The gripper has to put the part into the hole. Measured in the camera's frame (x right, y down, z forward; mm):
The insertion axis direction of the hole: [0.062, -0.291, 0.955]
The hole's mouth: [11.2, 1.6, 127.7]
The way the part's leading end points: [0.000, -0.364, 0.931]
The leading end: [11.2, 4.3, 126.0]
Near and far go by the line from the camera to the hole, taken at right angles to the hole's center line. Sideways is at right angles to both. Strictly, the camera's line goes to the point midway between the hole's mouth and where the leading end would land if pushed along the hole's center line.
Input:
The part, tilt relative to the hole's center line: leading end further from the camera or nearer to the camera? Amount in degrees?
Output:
Nearer, 5 degrees

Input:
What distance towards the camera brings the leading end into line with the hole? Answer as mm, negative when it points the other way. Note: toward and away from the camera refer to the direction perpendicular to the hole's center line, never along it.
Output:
2.1

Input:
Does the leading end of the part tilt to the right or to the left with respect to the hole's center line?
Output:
Left
